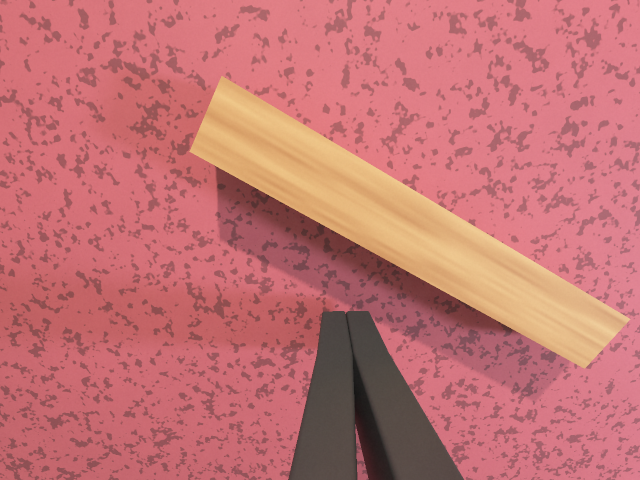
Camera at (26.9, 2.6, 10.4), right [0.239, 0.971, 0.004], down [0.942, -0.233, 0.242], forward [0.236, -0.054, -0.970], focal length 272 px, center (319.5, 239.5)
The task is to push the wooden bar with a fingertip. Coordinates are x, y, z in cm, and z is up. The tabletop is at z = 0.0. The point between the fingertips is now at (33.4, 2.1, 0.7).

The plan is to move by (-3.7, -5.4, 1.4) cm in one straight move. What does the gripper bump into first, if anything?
Nothing
